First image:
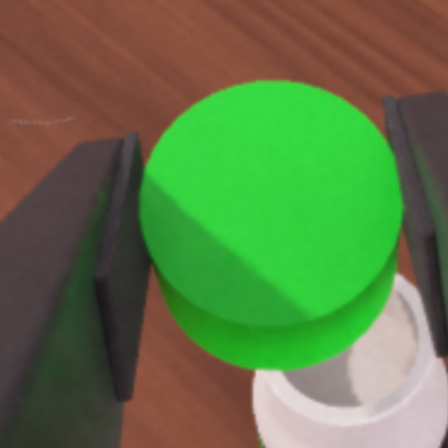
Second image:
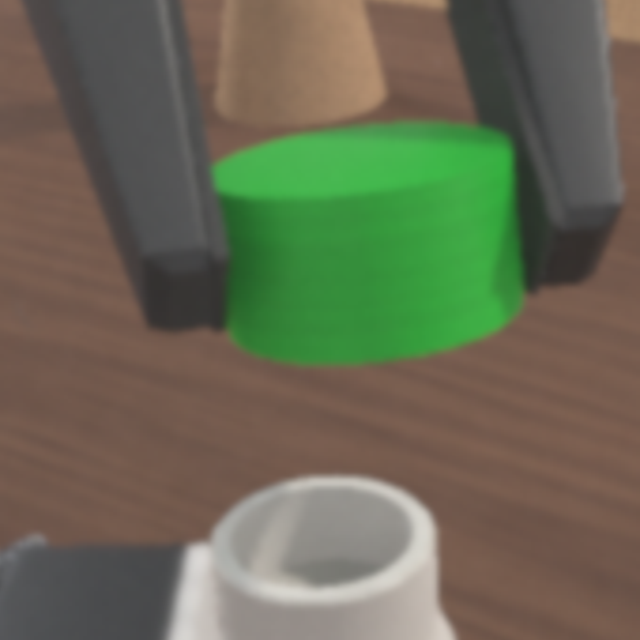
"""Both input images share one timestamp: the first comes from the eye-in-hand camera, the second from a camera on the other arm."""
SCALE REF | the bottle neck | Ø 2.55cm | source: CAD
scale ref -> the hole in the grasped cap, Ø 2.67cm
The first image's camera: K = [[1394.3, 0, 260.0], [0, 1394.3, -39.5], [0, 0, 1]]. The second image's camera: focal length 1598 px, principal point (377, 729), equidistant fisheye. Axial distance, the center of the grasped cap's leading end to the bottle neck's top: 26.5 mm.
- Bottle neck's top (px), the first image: (345, 336)
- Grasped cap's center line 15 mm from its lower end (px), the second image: (359, 175)

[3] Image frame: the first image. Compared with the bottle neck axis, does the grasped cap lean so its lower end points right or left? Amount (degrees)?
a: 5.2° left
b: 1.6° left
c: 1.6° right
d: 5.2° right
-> b
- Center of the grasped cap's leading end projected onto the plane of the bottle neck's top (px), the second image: (388, 523)
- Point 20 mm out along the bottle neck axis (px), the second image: (307, 378)
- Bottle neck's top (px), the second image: (321, 534)
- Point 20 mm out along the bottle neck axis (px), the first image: (338, 268)

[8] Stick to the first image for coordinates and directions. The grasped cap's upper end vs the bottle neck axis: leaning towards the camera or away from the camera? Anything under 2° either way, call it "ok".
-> Towards
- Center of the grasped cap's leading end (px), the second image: (375, 313)
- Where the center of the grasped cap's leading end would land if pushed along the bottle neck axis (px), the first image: (291, 343)

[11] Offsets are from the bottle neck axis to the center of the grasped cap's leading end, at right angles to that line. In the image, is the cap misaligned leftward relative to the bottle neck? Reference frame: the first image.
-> Yes

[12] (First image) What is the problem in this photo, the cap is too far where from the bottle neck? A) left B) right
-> A
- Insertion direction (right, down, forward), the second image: [0.05, 0.75, 0.65]
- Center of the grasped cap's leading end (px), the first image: (276, 251)
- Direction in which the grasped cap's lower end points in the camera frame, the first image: [0.05, 0.55, 0.84]

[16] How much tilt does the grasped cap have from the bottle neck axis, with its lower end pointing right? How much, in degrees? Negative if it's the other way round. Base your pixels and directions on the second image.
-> 2.9

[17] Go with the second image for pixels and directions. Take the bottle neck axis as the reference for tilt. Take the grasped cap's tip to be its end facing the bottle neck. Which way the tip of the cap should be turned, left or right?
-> It should be turned to the left.
